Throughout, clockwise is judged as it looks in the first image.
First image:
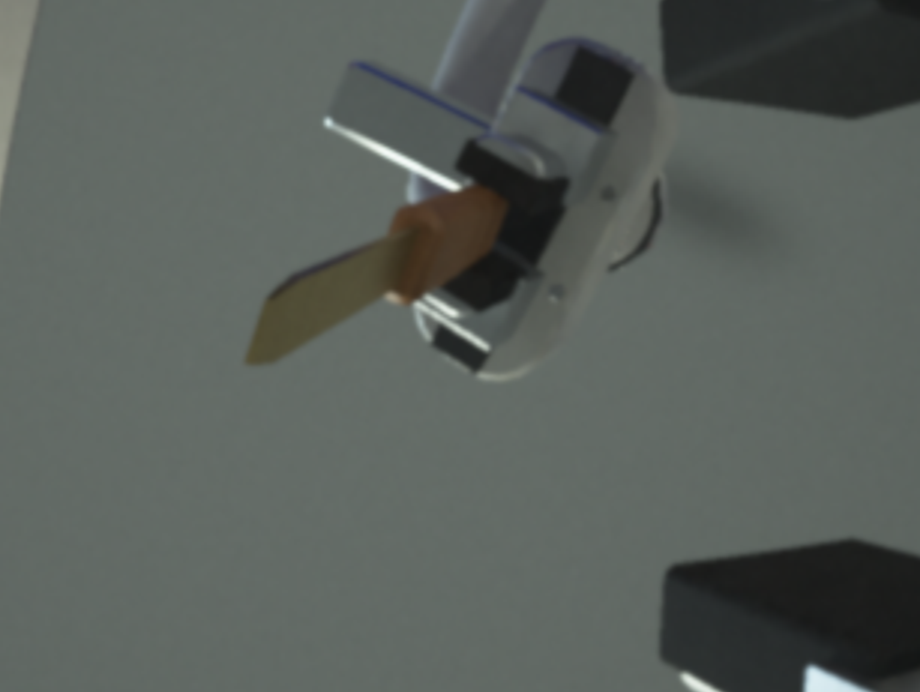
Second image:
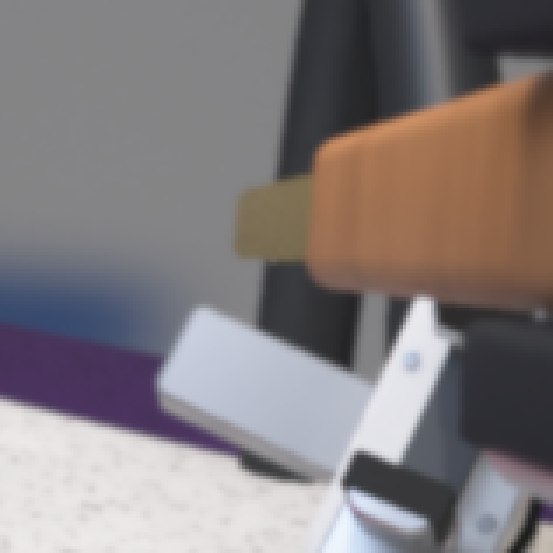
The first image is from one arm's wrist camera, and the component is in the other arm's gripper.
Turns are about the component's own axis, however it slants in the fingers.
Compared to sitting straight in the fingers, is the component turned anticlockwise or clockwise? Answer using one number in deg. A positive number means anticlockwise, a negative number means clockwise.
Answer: 6
